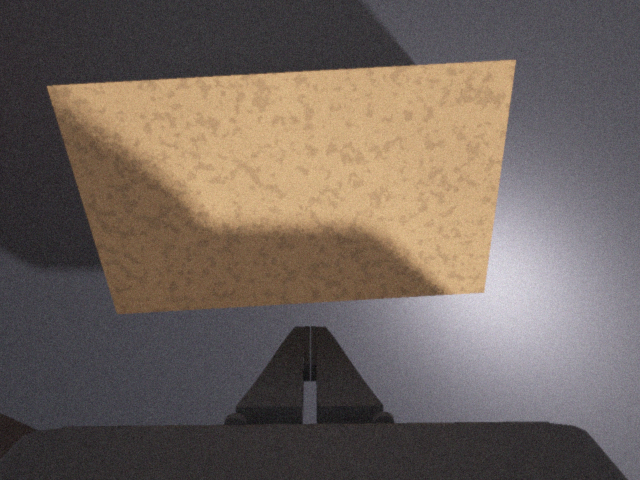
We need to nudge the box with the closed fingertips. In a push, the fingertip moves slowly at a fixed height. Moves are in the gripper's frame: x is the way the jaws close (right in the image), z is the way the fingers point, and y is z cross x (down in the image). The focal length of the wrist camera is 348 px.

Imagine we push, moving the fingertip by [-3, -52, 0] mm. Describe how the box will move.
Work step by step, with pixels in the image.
The push goes from [310, 333] to [301, 202].
In the image, it goes mostly up.
The center of mass is at [297, 178]. Projected to the push's height, it's at [298, 171].
The push's line passes through the center of mass.
Pushing up, through the center of mass, slides it with almost no turn.
Answer: It slides along with almost no turn.
